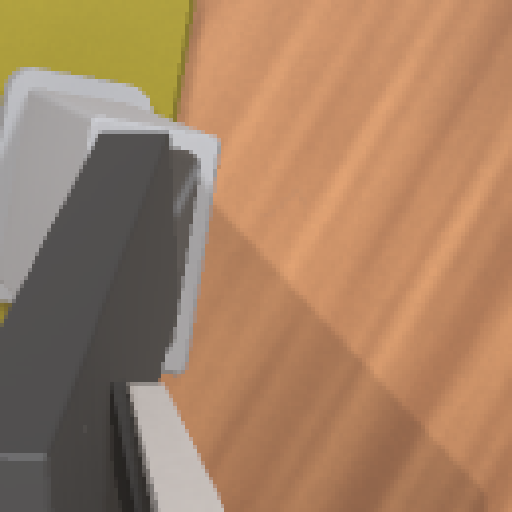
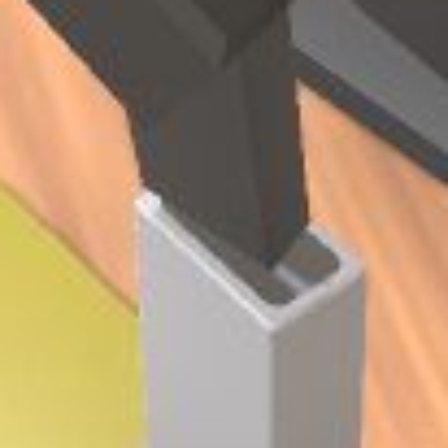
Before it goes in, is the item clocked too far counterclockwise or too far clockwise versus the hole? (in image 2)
counterclockwise

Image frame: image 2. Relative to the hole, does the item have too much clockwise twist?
No.

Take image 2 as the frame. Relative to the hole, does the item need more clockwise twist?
Yes.

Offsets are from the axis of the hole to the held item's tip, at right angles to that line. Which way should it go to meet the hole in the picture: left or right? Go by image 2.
Right

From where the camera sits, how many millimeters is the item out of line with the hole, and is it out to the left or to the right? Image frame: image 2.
2.2 mm, to the left

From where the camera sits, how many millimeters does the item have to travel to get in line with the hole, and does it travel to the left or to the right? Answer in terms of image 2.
2.2 mm, to the right

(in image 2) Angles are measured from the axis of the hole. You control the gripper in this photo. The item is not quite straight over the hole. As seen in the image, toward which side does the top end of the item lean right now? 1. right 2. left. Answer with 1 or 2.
2

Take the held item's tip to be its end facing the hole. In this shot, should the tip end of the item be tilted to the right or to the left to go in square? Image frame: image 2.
It should be tilted to the left.

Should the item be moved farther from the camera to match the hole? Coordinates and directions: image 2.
No

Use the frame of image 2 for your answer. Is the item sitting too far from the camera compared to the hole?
Yes

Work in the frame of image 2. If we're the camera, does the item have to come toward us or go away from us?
toward us

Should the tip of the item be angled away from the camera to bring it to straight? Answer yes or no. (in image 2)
no
